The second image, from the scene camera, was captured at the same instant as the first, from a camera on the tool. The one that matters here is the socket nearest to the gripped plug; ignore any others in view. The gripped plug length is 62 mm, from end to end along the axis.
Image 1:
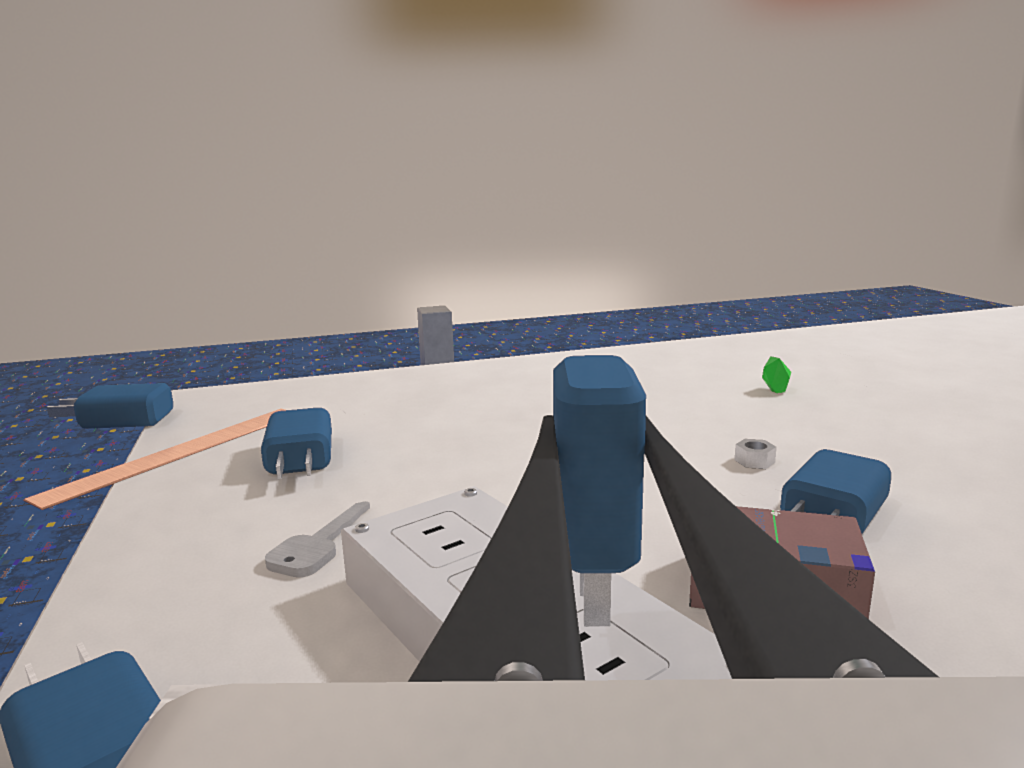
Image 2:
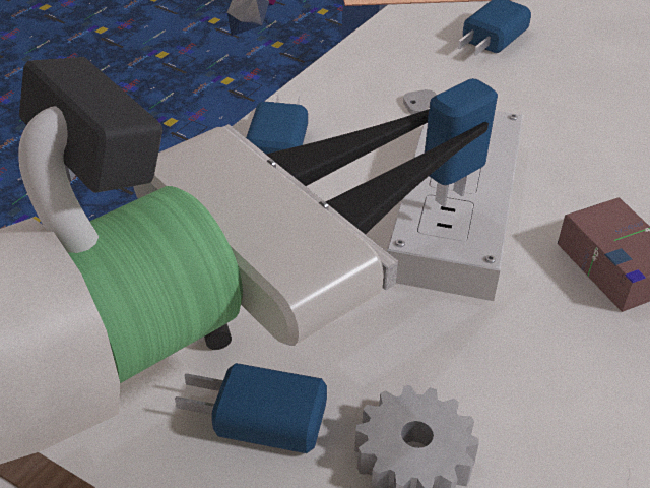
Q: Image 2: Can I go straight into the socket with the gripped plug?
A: Not yet. Turn the gripped plug 37° counterclockwise, as seen from its top. Then slide it straight in.
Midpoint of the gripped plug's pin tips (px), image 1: [594, 609]
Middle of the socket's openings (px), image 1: [593, 652]
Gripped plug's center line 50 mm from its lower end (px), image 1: [596, 421]
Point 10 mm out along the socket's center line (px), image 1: [593, 618]
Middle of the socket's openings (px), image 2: [446, 217]
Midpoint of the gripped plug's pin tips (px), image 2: [449, 198]
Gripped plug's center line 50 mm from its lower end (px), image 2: [461, 115]
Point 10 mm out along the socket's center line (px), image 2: [448, 202]
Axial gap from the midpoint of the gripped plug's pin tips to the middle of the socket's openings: 12.3 mm
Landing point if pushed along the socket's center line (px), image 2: [446, 217]
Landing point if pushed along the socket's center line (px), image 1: [594, 651]
